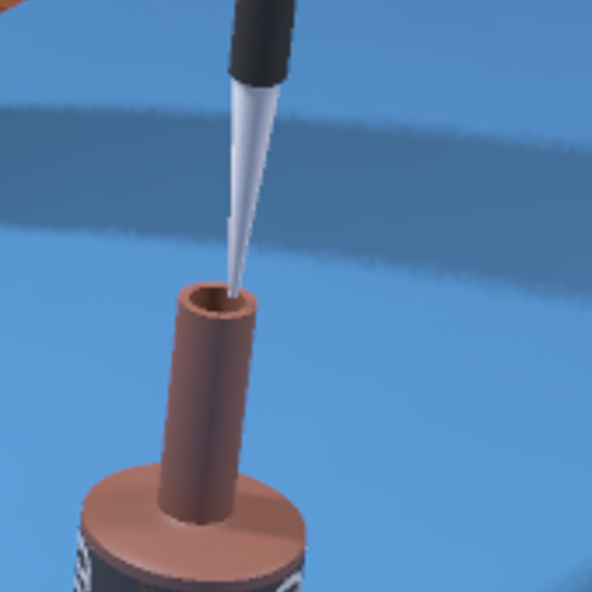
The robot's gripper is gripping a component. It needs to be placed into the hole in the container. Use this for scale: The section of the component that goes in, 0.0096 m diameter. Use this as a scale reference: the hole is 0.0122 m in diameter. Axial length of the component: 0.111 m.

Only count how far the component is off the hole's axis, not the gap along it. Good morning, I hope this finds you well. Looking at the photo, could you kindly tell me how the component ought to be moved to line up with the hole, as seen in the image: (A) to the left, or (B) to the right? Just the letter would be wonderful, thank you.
A
